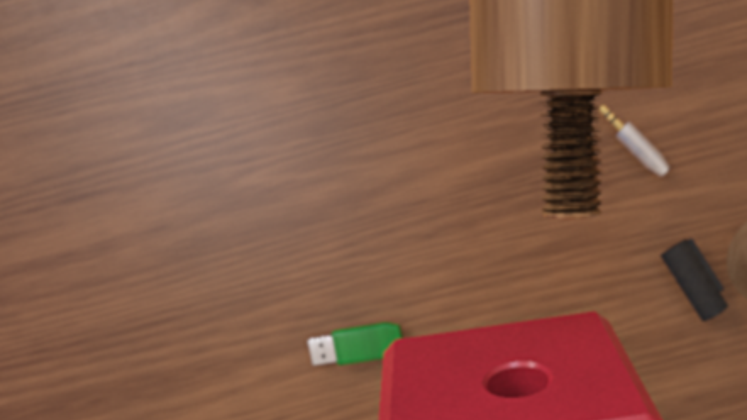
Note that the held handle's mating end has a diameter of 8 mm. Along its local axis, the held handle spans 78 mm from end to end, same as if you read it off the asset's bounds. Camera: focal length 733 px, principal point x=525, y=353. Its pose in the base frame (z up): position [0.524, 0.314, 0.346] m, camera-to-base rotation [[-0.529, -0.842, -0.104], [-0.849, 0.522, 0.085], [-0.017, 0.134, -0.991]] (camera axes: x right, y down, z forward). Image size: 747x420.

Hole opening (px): x=517, y=378
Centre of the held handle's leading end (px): x=571, y=214
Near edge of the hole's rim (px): x=517, y=395
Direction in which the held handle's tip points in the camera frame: [0.03, 0.95, 0.33]
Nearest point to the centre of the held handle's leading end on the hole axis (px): x=501, y=240
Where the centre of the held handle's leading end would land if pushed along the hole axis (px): x=580, y=348
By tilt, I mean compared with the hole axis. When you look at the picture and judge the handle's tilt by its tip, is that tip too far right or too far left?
The tip is too far left.
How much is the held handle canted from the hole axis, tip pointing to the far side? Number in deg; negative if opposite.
-10
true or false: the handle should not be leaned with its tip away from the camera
false
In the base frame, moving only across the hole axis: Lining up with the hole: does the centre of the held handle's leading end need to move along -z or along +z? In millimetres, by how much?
+z, 6.6 mm
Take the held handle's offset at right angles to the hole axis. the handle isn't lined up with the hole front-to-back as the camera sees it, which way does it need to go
forward, toward the camera
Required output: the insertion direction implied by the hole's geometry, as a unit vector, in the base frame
[-0.84, 0.42, -0.36]
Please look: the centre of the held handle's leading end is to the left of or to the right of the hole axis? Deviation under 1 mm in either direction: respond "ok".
Right
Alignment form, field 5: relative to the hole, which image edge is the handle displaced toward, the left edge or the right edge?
Right edge
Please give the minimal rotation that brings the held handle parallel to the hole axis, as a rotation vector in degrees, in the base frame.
[-6, -8, 4]
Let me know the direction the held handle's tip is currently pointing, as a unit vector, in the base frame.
[-0.84, 0.50, -0.20]
